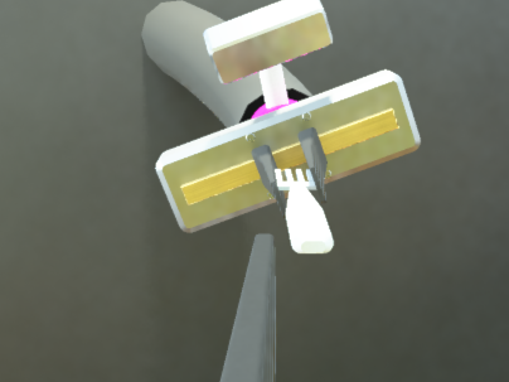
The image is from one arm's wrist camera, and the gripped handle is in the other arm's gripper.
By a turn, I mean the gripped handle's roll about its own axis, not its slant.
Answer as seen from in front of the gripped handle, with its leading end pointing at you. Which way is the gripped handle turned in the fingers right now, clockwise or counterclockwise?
clockwise
